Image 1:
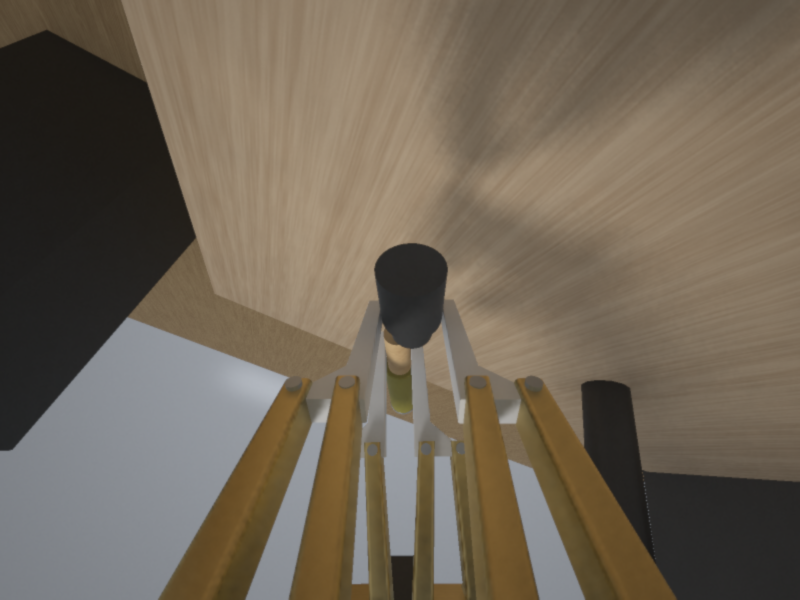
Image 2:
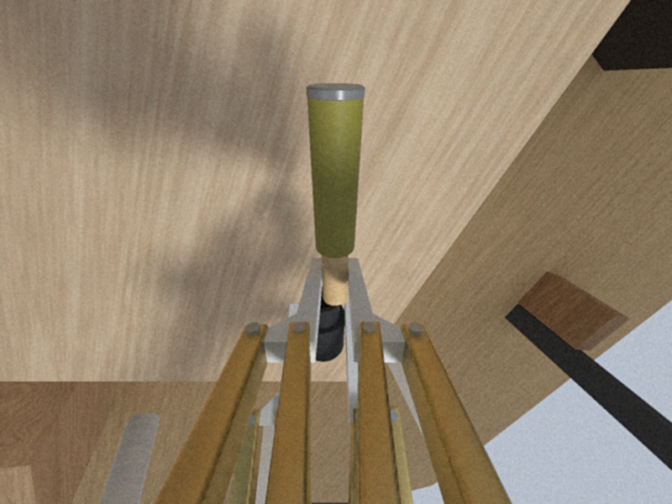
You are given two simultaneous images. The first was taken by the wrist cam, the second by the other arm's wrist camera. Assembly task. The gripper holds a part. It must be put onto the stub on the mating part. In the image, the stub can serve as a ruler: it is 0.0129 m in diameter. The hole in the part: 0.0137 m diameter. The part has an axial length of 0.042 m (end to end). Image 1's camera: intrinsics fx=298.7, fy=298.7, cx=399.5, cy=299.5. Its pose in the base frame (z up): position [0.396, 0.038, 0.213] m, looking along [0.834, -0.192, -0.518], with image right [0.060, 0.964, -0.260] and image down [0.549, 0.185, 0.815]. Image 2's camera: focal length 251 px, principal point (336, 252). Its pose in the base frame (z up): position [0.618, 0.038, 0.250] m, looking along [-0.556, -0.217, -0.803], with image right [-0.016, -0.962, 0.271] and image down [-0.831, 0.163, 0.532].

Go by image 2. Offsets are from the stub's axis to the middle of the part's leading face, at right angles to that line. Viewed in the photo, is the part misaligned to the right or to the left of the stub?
Left
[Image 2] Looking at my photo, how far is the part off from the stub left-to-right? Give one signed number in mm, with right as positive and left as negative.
-7.1 mm
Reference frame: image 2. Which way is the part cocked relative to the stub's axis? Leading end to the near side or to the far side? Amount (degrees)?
0.0 degrees
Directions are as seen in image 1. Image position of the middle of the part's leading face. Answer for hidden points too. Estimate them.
(411, 330)
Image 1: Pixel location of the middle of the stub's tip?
(396, 333)
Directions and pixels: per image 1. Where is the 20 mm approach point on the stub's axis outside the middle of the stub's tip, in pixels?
(394, 308)
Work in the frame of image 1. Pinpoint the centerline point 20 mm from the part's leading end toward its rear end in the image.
(411, 305)
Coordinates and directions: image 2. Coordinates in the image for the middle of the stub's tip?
(334, 296)
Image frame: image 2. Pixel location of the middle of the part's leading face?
(321, 298)
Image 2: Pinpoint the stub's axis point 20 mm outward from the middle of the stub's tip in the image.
(334, 319)
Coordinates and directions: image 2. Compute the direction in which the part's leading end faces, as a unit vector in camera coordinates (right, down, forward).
[0.00, -0.79, -0.61]
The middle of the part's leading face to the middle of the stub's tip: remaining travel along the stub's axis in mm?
1.9 mm
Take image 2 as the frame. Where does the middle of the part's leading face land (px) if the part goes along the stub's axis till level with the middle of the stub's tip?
(321, 296)
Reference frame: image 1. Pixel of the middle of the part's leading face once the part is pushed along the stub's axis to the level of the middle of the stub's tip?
(411, 333)
